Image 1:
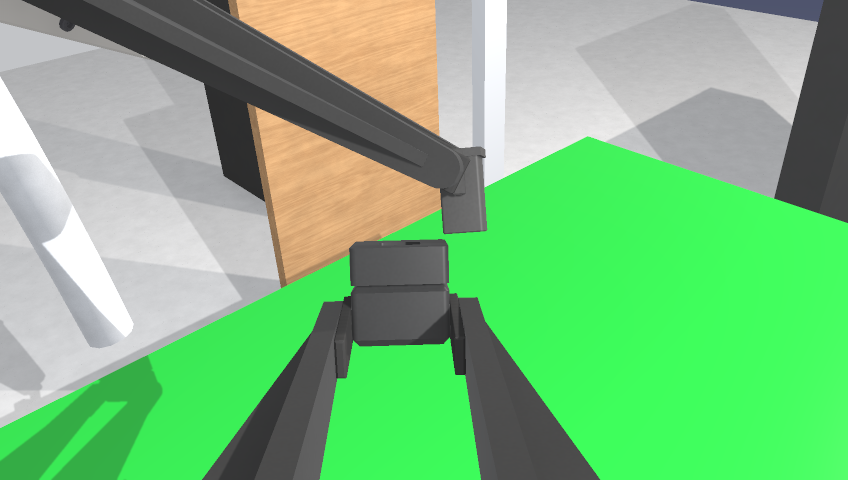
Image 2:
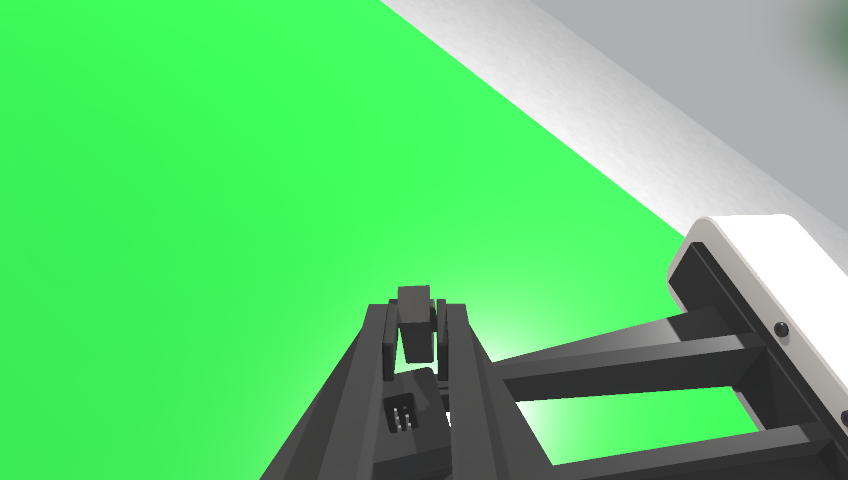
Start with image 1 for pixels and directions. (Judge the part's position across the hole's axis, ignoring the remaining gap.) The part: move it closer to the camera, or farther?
Farther
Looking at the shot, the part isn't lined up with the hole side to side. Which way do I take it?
Left
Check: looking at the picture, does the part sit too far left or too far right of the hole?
Too far right
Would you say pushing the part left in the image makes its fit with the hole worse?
No
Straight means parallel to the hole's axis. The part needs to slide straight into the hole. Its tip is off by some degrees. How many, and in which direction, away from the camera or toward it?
4 degrees, toward the camera.
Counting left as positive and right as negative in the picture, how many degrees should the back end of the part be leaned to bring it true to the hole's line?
-3°
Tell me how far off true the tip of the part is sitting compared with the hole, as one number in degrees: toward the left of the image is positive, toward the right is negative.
-3°
